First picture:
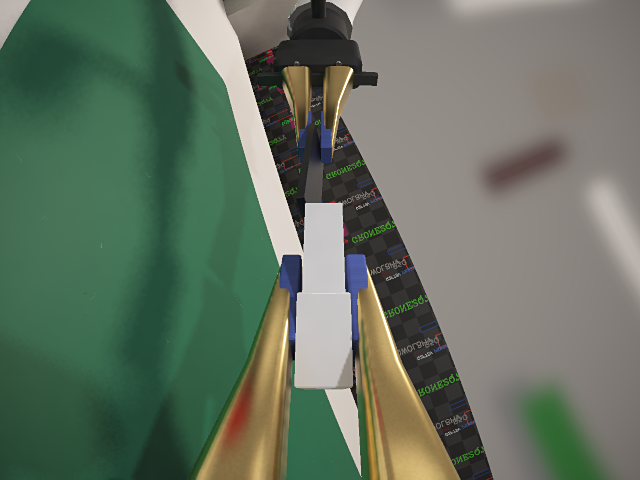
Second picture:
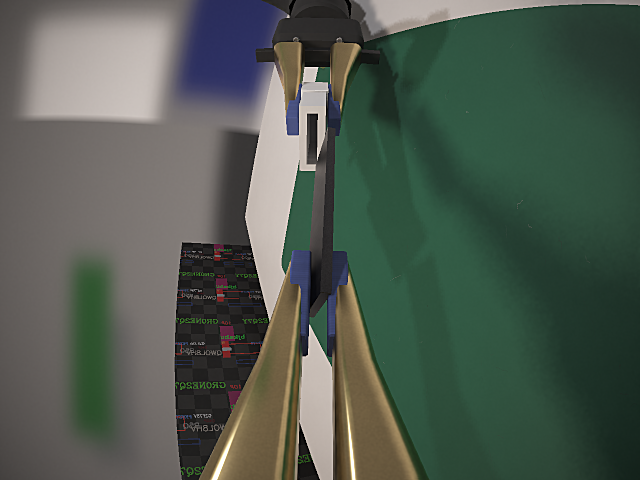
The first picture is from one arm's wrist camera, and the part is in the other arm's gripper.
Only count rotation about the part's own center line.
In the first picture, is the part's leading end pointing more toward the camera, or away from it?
Toward
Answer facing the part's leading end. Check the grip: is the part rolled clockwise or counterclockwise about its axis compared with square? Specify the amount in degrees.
12.3° counterclockwise
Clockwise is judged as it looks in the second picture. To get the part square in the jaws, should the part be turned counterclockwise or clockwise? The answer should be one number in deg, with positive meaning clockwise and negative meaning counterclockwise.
-12.3
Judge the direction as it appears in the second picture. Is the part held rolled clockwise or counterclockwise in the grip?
Clockwise
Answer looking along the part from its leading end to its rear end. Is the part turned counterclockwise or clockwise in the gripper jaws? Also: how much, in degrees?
12.3° counterclockwise
